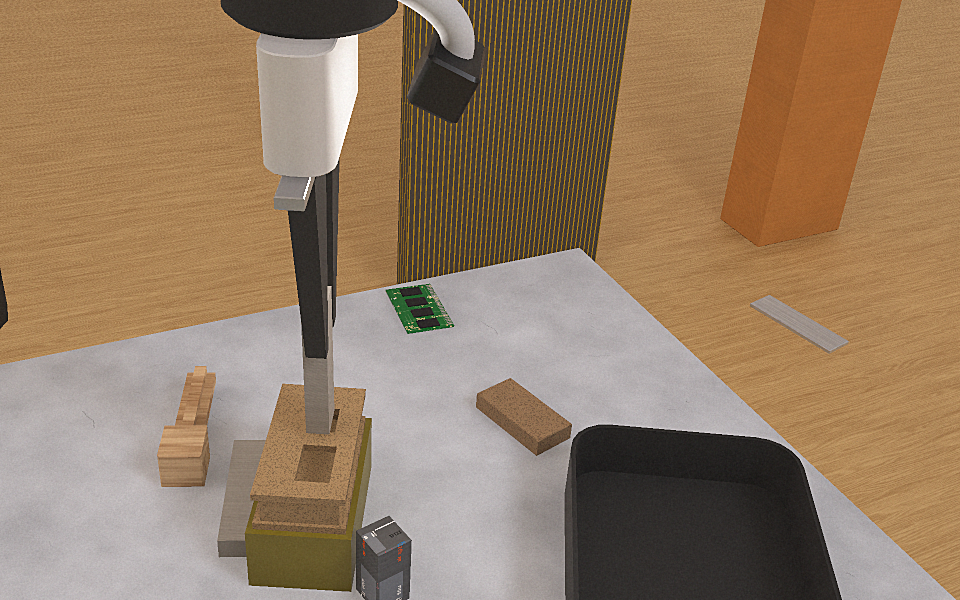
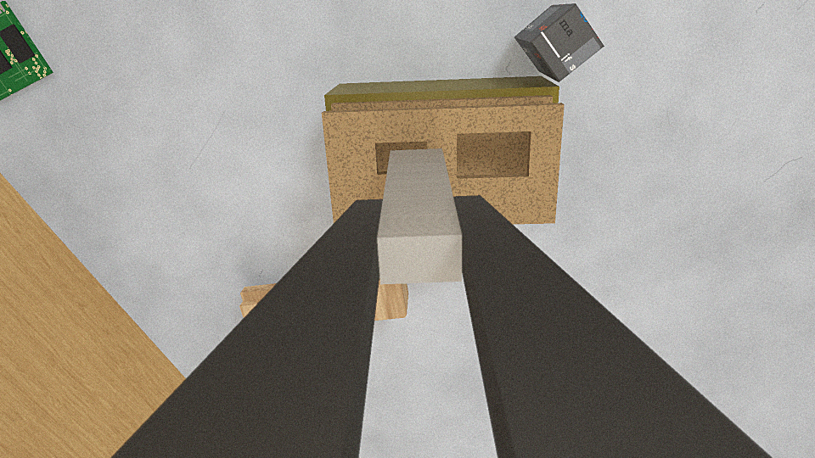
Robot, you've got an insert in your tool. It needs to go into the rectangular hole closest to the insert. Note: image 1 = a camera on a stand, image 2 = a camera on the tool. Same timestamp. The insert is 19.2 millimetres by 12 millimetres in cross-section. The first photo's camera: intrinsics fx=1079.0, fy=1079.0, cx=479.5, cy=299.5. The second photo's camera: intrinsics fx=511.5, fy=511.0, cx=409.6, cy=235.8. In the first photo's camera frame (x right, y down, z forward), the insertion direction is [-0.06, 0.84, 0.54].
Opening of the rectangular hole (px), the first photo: x=325, y=419
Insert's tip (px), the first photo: x=320, y=421
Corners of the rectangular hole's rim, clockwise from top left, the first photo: x=316, y=407, x=339, y=409, x=335, y=432, x=311, y=431
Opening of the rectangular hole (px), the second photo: x=401, y=158
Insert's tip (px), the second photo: x=416, y=165
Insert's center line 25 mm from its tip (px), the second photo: x=417, y=186
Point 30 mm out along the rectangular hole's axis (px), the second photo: x=396, y=182
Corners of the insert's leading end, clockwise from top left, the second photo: x=390, y=150, x=442, y=148, x=442, y=179, x=392, y=181
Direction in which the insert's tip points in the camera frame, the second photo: [0.00, -0.40, 0.92]
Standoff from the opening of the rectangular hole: 3.5 mm
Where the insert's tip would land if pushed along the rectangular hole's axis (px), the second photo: x=417, y=162
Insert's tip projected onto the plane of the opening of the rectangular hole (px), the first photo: x=320, y=426
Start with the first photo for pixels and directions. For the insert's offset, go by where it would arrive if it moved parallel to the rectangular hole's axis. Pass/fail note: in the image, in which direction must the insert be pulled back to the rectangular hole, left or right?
Right
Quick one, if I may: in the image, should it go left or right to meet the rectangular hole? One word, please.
right
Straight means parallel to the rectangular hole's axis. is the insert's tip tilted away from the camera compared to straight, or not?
yes
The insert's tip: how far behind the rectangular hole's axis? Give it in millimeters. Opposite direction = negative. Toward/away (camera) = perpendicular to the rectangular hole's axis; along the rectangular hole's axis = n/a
-5.4
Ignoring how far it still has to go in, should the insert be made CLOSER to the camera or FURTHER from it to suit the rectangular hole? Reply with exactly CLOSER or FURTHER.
FURTHER
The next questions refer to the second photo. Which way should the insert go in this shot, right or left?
It should go left.
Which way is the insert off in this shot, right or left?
It's off to the right.
